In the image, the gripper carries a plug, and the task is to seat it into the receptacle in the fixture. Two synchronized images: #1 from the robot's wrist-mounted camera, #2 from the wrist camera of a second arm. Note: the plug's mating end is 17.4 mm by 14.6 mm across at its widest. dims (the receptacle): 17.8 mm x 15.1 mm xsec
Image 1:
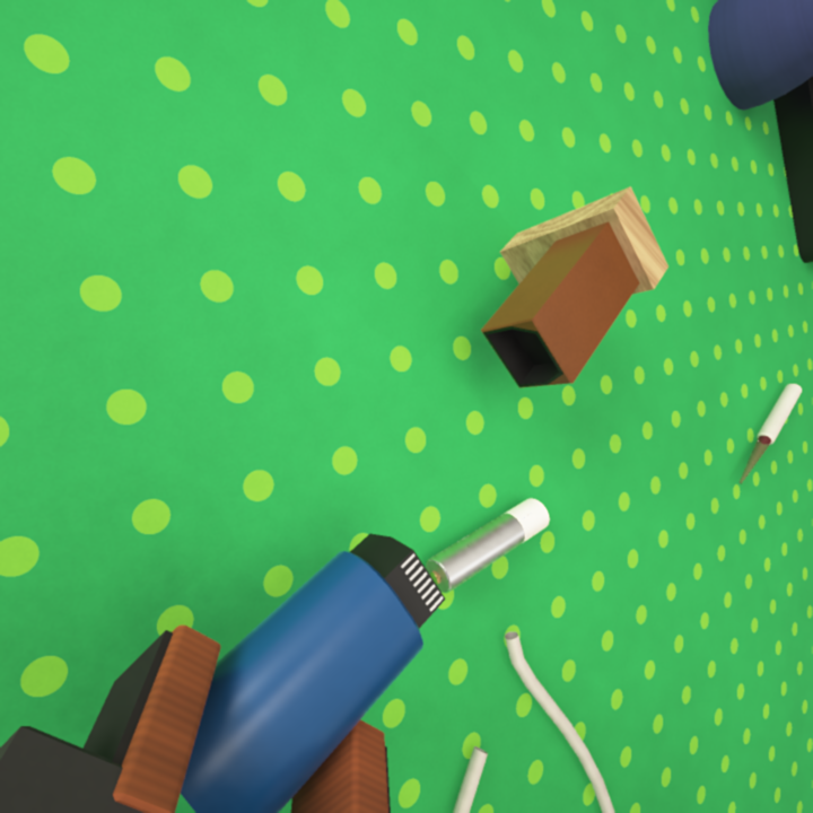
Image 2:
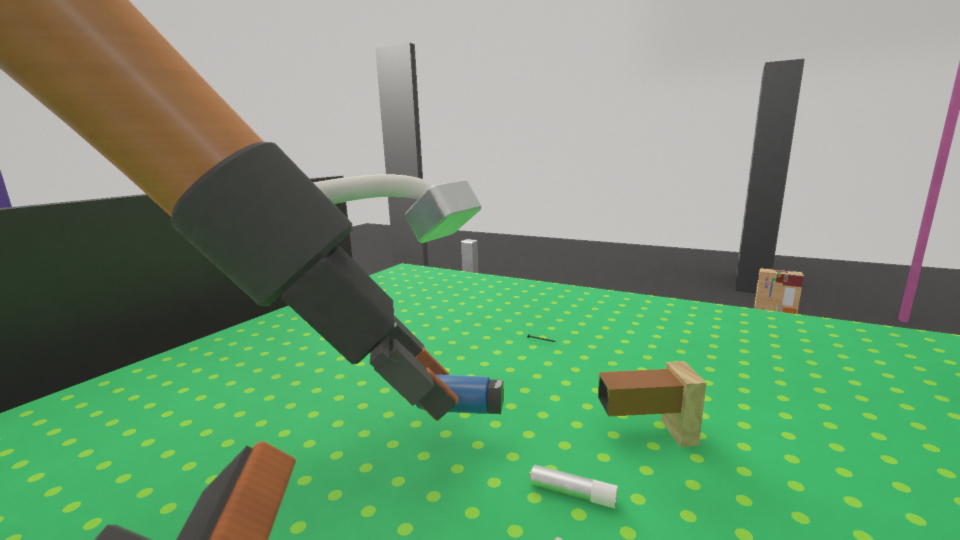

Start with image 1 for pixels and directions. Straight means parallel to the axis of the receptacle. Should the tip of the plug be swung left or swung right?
It should be swung left.

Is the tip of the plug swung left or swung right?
It's swung right.

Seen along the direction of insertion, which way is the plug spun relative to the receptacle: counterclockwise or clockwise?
It's spun counterclockwise.

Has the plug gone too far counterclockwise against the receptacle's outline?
Yes

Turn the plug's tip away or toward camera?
toward

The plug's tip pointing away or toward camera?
away

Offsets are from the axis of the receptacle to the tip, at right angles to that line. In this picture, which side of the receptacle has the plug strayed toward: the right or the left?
It has strayed toward the right.

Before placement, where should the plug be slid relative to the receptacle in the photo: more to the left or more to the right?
It should be slid more to the left.

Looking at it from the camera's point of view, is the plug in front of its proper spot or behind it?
front
